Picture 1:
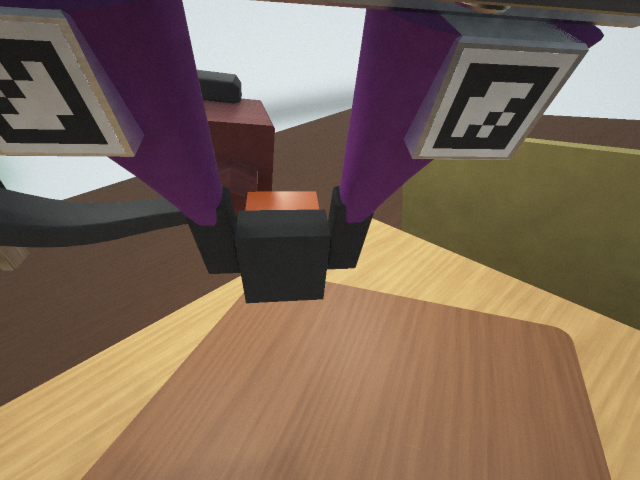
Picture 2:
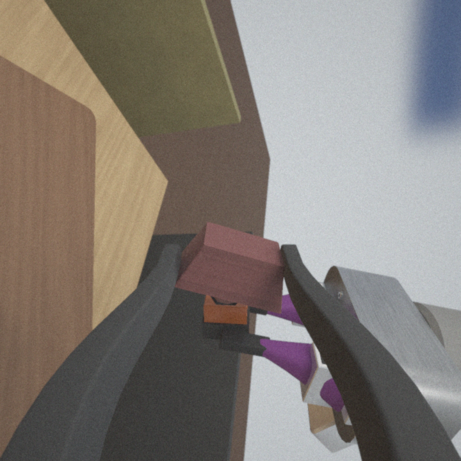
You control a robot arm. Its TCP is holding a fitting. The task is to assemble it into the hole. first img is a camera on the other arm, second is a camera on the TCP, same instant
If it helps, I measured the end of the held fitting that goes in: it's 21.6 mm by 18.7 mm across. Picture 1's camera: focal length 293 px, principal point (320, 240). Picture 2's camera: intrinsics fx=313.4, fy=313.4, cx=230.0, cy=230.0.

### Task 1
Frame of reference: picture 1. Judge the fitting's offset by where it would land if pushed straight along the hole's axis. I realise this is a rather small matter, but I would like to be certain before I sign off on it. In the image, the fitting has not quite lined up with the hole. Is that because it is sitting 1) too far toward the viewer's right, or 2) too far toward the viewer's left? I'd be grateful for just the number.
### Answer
2
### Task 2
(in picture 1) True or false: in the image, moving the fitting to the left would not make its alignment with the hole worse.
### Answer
False
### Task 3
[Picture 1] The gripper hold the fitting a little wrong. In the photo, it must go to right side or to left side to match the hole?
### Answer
Right side
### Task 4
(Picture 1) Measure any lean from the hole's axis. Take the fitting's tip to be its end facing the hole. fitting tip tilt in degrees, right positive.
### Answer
3
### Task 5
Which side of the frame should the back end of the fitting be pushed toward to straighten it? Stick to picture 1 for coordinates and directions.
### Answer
Right
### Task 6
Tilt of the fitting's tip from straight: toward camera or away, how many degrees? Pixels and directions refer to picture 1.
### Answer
Away, 18°
